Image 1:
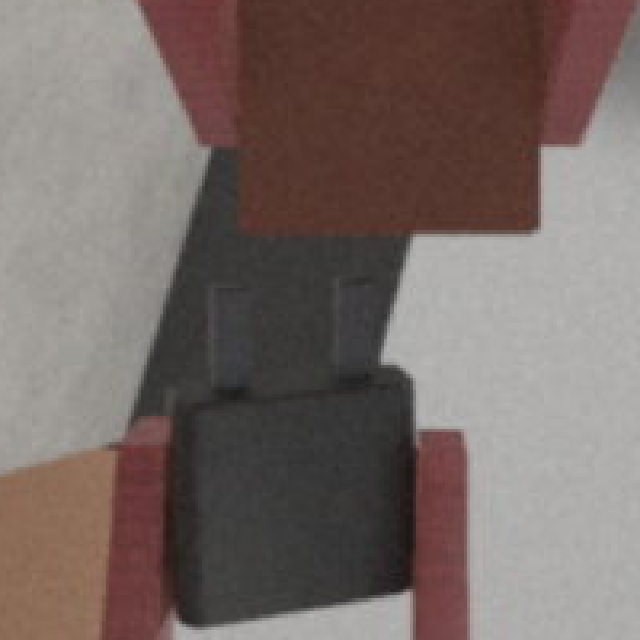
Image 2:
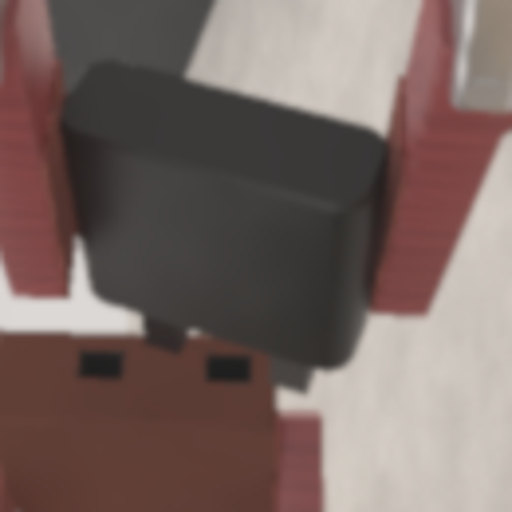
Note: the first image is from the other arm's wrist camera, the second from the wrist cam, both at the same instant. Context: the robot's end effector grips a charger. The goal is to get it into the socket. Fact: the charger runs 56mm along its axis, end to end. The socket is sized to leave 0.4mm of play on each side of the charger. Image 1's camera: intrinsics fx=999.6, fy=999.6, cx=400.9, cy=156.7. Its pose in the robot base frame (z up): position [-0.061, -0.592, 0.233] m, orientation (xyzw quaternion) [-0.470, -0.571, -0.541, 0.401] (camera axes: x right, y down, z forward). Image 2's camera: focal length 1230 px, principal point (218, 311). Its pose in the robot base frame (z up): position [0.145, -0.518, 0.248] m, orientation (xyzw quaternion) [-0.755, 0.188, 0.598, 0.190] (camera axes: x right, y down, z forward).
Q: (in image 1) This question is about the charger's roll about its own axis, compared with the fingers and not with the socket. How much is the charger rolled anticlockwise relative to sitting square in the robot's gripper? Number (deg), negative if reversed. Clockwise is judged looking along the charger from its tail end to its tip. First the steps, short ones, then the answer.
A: Across its tip, its midline runs from (210, 287) to (370, 276)
Square in the fingers, that would run from (211, 282) to (373, 281)
So it's rolled about 19° clockwise
Answer: -19

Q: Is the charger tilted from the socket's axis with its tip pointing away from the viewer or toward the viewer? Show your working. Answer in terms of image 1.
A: Tip at (292, 281)
50 mm back along its center line: (295, 559)
If it were straight, that would be at (293, 566)
The difference has a component of 6.3 px away from the viewer
At about 2.45 px/mm, that's 6.3 / 2.45 = 2.6 mm
Its tail end leans asin(2.6 / 50) = 3° that way, so its tip points toward the viewer
Answer: Toward

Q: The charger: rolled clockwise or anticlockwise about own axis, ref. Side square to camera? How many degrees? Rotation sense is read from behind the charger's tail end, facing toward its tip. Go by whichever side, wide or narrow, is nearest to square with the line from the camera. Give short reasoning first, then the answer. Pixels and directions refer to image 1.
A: Across its tip, its midline runs from (210, 287) to (370, 276)
Square to the camera, that would run from (210, 283) to (373, 279)
So it's rolled about 12° clockwise
Answer: Clockwise, 12°

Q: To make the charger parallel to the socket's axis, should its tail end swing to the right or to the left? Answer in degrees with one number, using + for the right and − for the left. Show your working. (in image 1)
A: Tip at (292, 281)
50 mm back along its center line: (295, 559)
If it were straight, that would be at (293, 566)
The difference has a component of 1.9 px to the right
At about 5.7 px/mm, that's 1.9 / 5.7 = 0.3 mm
Its tail end leans asin(0.3 / 50) = 0° that way
Answer: 0

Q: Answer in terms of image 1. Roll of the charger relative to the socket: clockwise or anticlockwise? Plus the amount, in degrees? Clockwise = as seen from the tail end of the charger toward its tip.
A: Clockwise, 18°

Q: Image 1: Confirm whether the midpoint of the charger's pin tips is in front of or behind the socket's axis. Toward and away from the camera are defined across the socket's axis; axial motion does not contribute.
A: In front

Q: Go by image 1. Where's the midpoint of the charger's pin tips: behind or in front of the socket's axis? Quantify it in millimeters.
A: In front, 2.7 mm
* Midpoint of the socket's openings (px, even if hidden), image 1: (359, 228)
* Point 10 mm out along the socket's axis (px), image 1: (359, 284)
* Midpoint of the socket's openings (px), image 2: (164, 366)
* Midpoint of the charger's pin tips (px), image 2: (229, 361)
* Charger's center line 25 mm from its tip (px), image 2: (226, 273)
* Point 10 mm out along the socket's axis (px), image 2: (160, 337)
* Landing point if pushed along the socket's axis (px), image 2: (230, 386)
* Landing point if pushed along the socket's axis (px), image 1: (292, 230)
